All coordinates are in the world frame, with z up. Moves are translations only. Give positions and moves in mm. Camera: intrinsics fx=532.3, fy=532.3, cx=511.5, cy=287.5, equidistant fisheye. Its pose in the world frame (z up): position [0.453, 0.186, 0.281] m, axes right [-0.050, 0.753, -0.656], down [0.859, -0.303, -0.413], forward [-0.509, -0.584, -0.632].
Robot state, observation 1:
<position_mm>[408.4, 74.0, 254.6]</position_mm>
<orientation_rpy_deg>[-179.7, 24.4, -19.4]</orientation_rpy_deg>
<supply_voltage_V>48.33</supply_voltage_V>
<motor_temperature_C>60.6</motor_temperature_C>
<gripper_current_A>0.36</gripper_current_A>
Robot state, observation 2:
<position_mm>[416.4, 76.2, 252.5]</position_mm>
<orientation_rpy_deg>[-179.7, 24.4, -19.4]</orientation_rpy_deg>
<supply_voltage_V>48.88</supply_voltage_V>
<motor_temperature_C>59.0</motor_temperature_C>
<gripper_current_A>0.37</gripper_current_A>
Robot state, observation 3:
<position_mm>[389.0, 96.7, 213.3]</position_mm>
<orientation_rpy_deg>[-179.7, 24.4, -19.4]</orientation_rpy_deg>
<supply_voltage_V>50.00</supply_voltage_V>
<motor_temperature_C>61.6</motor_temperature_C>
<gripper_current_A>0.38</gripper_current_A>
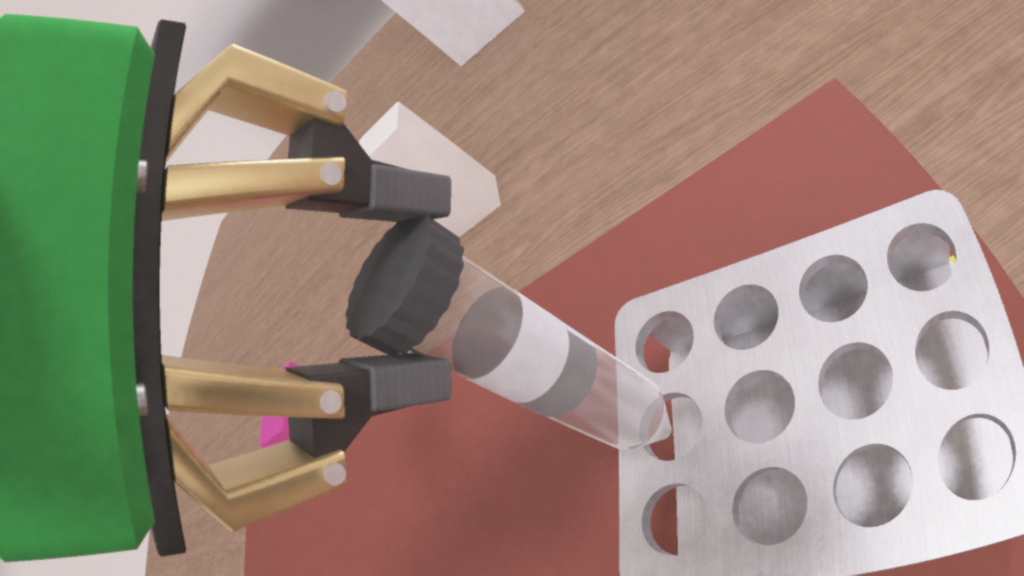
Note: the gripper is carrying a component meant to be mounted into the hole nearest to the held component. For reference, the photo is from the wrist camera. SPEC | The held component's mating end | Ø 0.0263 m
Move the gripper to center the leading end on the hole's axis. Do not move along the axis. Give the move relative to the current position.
[-2.6, 0.8, 0.0]

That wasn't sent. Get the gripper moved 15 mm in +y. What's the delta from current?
[0.0, 15.0, 0.0]

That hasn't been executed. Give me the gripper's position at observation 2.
[416.4, 76.2, 252.5]
